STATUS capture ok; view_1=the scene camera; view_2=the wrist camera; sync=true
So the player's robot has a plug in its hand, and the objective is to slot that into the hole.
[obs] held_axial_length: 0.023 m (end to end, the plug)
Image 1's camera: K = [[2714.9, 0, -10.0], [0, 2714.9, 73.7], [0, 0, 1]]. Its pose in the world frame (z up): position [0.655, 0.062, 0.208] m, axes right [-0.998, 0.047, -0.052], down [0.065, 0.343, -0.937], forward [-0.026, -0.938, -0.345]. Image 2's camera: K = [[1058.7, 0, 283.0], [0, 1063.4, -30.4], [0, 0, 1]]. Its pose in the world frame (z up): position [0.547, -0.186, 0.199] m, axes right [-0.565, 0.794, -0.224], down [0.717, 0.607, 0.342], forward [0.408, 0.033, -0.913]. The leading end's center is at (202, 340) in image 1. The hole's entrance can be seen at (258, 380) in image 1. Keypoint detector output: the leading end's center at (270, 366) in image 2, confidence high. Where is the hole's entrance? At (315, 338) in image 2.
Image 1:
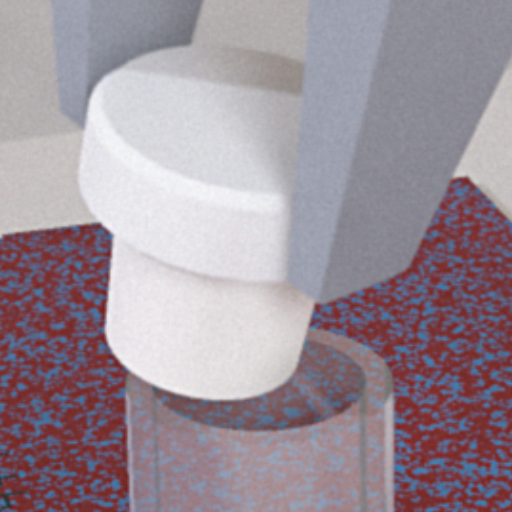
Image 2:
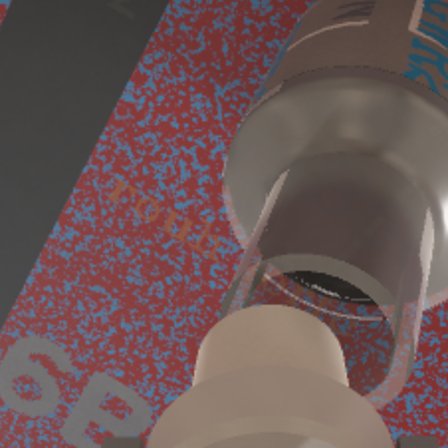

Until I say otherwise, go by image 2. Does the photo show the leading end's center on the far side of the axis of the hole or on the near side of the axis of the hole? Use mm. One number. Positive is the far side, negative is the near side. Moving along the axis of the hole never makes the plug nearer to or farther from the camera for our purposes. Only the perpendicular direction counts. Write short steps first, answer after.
Image 2: leading end at (270, 366), hole at (315, 338)
Image 1: leading end at (202, 340), hole at (258, 380)
Let g be the gap along the axis, d the offset away from image 2's camera, and s the offset to the right in image 2
s ≈ -4.0 mm
In image 2 it looks 4.5 mm out along the axis: 0.65 g + 0.76 d + 0.02 s = 4.5
In image 1 it looks 3.6 mm out along the axis: 0.89 g - 0.22 d - 0.39 s = 3.6
Solving: g = 3.1 mm, d = 3.4 mm
Answer: 3.4
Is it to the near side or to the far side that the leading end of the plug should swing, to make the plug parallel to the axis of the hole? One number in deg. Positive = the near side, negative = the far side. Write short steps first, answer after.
Leading end at (270, 366)
10 mm back along its center line: (270, 429)
If it were straight, that would be at (248, 429)
The difference has a component of 5.5 px to the near side
At about 6.99 px/mm, that's 5.5 / 6.99 = 0.8 mm
Its back end leans asin(0.8 / 10) = 5° that way, so its leading end points to the far side
Answer: 5
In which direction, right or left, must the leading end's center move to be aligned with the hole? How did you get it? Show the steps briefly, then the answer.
Leading end at (270, 366), hole at (315, 338)
Gap along the axis ≈ 3.1 mm
Pushed straight in, it lands at (276, 348)
Its miss has a component of 34.0 px left
Scale that way ≈ 8.47 px/mm
Offset = 34.0 / 8.47 = 4.0 mm
Answer: Right
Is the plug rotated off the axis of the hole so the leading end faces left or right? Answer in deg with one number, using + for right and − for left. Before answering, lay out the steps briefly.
Leading end at (270, 366)
10 mm back along its center line: (270, 429)
If it were straight, that would be at (248, 429)
The difference has a component of 20.6 px right
At about 9.3 px/mm, that's 20.6 / 9.3 = 2.2 mm
Its back end leans asin(2.2 / 10) = 13° that way, so its leading end points left
Answer: -13
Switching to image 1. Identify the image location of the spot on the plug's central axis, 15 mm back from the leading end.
(228, 198)
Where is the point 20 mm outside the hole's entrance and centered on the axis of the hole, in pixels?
(254, 171)
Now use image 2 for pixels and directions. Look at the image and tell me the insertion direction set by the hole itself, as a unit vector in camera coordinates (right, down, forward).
[0.22, -0.34, 0.91]
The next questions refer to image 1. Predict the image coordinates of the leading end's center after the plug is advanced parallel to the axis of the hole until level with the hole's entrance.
(203, 371)
